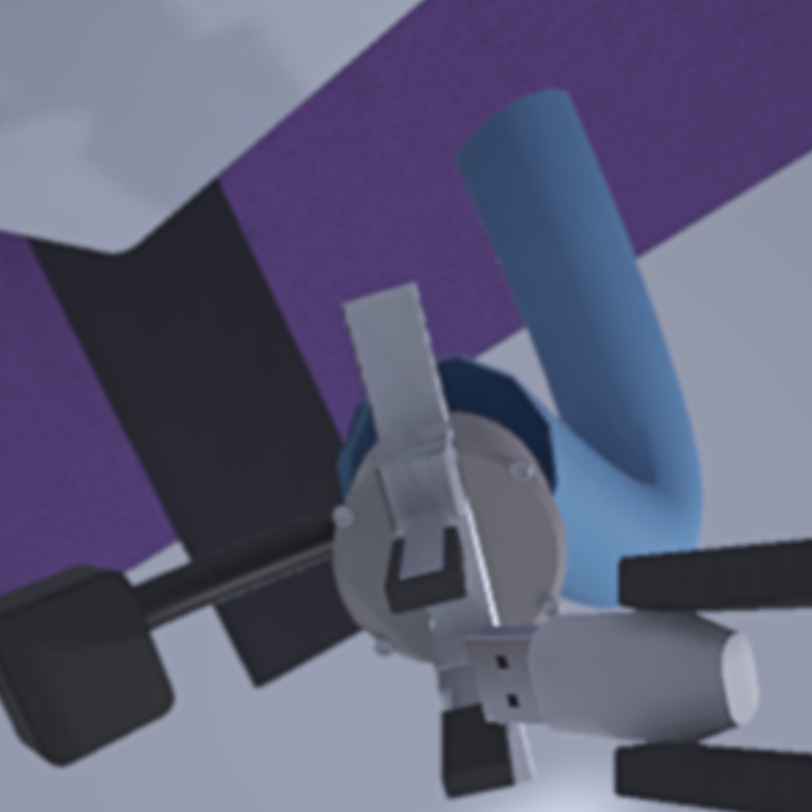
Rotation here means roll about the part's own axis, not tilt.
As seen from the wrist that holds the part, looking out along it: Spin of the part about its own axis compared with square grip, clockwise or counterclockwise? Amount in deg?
25 degrees counterclockwise

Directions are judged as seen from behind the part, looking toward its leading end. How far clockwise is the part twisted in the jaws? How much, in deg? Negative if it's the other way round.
-25

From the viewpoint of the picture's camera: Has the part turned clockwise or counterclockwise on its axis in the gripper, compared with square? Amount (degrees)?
25 degrees counterclockwise
